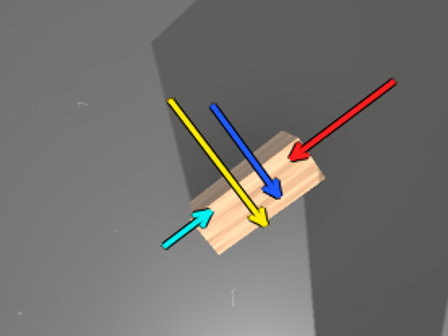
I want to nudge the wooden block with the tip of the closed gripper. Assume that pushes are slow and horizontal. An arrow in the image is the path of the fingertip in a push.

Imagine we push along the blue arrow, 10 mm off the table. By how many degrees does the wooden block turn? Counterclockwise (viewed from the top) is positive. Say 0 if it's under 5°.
-39

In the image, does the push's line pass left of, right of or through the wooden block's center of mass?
Right of it

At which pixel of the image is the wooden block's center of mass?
(251, 191)

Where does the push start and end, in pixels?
From (213, 106) to (278, 195)
